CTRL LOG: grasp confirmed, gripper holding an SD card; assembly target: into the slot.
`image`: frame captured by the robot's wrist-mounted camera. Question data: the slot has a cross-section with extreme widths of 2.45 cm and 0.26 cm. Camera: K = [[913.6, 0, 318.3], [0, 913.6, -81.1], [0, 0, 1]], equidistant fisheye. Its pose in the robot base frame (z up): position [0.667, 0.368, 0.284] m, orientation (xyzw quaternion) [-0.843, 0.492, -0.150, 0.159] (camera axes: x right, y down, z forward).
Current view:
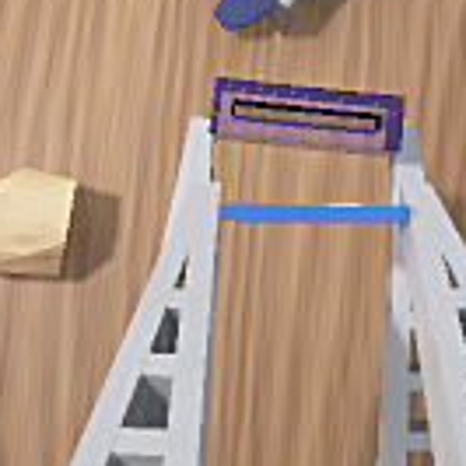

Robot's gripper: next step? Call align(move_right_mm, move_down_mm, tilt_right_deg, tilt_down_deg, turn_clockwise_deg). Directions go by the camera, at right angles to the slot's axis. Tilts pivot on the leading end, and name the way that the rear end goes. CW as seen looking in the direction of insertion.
align(0.6, -15.3, 0, 0, 5)
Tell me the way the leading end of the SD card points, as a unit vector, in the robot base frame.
[0.14, 0.03, -0.99]
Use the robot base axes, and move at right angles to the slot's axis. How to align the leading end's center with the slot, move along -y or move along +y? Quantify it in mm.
6.8 mm +y
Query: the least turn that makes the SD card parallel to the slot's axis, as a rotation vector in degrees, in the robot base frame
[0, 0, 0]
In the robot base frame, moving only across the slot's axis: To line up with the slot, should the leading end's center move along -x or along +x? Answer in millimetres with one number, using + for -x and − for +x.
-13.5
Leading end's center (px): (304, 209)
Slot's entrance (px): (308, 114)
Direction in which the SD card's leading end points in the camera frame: [-0.06, 0.29, 0.95]
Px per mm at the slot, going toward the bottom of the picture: 6.2
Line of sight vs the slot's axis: 5 degrees
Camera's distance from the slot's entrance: 14.7 cm
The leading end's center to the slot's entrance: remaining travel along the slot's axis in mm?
Unclear when looking along the axis: probably 0 to 4 mm. A look from the side would settle it.
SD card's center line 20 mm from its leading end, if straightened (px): (309, 213)
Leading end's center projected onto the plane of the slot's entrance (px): (303, 209)
